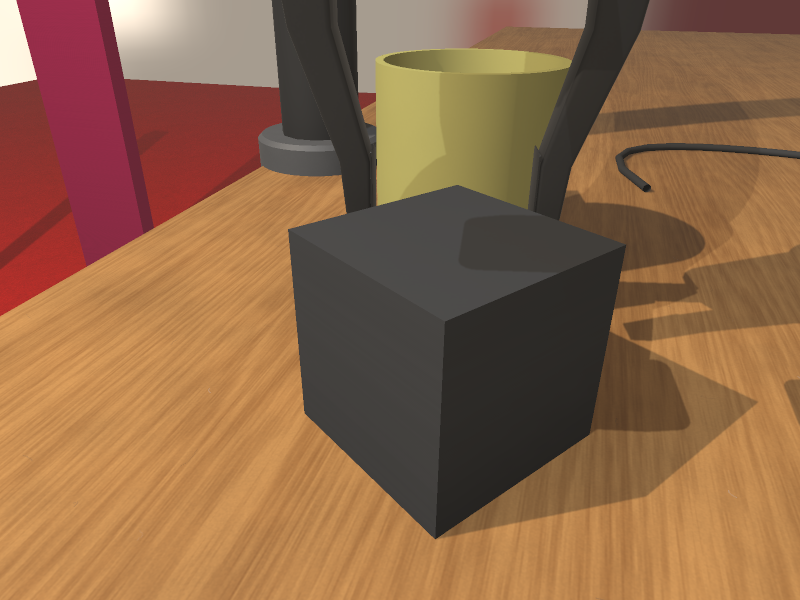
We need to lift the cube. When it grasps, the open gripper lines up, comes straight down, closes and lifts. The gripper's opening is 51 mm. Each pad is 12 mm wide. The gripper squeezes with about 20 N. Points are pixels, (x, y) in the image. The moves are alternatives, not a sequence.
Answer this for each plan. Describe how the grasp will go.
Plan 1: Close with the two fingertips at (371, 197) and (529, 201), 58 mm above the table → It slips out as the fingers close.
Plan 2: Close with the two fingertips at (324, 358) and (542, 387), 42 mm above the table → It slips out as the fingers close.
